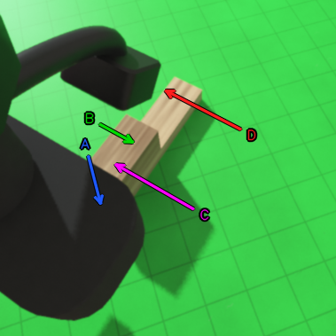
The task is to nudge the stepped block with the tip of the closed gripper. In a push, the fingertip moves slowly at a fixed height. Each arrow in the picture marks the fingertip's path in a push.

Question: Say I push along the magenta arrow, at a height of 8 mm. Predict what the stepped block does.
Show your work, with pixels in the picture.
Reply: The push goes from (193, 208) to (116, 164).
In the picture, it goes mostly left.
The center of mass is at (138, 147). Projected to the push's height, it's at (140, 153).
The push's line passes below the center of mass.
Pushing left, below the center of mass, turns it clockwise.
Answer: It slides, and turns clockwise by about 35° (seen from above).
